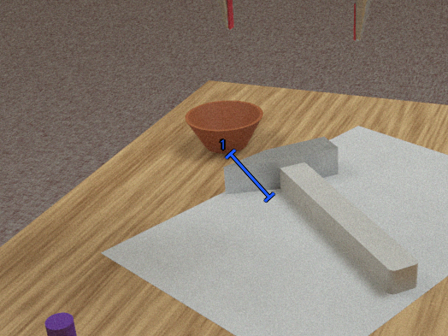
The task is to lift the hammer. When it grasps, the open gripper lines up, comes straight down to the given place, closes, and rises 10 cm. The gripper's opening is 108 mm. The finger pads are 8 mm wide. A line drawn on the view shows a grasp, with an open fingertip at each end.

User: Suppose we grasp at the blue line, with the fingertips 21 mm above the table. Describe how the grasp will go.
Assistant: It swings in the fingers, since they grip too far from its center of mass.
